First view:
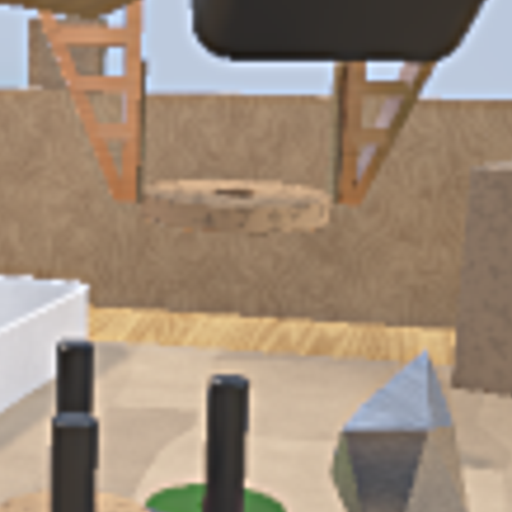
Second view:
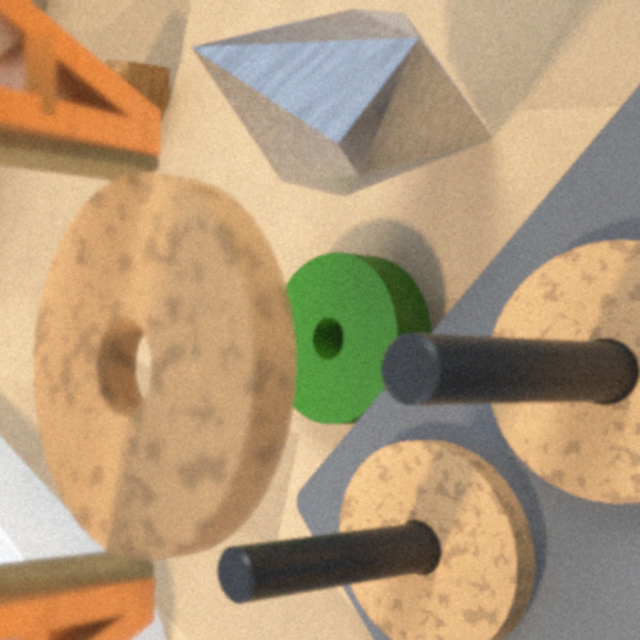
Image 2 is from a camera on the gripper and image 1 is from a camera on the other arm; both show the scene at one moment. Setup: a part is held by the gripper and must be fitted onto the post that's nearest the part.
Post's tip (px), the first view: (229, 378)
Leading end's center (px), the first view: (234, 217)
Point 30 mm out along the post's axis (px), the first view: (235, 244)
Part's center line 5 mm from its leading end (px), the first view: (235, 194)
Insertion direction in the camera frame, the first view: [-0.02, 0.97, 0.23]
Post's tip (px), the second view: (406, 369)
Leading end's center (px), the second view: (163, 366)
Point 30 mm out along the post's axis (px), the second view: (222, 366)
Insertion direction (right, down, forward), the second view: [0.86, 0.01, 0.51]
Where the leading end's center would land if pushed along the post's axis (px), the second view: (383, 369)
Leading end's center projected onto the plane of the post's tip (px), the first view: (226, 374)
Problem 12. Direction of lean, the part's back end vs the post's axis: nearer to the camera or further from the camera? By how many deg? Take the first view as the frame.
3° nearer
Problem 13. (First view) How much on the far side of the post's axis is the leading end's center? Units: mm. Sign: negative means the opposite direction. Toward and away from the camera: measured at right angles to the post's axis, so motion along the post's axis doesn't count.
4
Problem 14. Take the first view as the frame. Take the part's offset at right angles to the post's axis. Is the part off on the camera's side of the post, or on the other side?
the other side
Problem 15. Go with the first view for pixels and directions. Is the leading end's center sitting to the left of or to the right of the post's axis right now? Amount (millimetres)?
1 mm left
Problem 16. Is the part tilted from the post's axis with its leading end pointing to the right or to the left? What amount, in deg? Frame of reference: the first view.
0°
